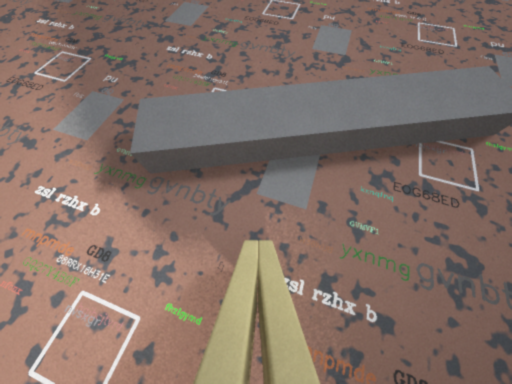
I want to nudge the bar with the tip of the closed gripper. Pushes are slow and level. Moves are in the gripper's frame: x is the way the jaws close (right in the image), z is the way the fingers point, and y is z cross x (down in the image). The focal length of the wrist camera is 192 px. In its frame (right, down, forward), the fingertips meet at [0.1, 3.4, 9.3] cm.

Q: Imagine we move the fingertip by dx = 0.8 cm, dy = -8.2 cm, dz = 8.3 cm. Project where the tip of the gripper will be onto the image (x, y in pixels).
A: [271, 94]

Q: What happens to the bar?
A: It slides, and turns clockwise by about 25° (seen from above).
